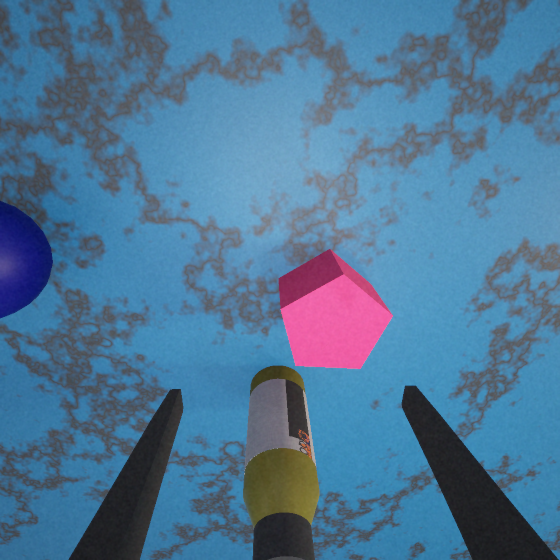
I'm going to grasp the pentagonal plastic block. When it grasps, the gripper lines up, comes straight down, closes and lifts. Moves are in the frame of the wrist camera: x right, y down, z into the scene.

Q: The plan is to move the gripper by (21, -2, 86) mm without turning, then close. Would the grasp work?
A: No

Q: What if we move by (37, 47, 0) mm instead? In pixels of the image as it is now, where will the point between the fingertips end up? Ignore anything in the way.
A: (383, 511)

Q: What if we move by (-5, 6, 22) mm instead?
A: (282, 392)
